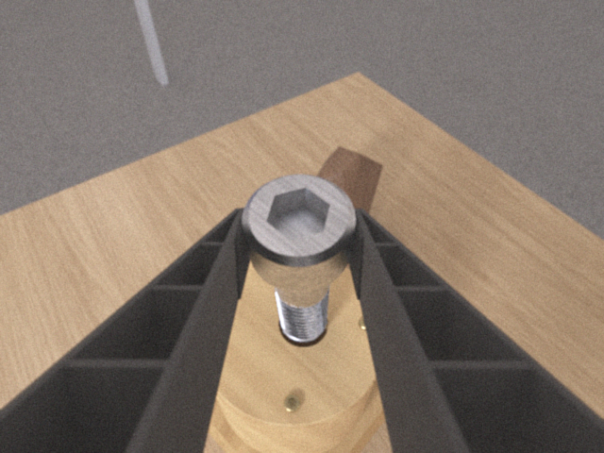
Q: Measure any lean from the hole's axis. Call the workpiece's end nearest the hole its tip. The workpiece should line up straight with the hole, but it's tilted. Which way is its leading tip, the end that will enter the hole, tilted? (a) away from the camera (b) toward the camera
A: a
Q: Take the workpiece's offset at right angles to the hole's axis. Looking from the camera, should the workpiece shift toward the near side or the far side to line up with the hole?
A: Near side
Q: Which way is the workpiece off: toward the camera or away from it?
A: Away from the camera, 1 mm.
